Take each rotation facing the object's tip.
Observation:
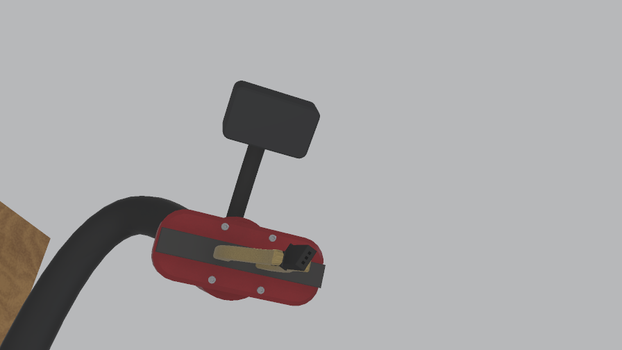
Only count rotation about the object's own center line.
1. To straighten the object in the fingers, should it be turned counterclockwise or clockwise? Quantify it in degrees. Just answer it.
22° counterclockwise
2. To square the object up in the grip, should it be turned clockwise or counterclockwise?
Counterclockwise
